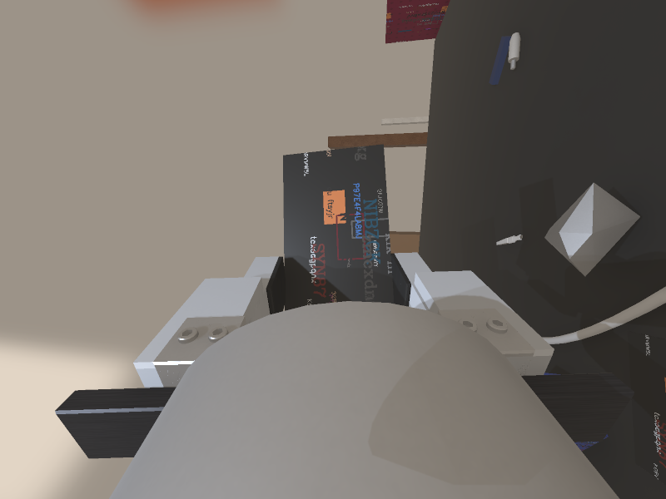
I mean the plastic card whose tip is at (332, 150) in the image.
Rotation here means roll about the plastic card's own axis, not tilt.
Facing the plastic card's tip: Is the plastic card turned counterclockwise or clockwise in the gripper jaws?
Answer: Clockwise
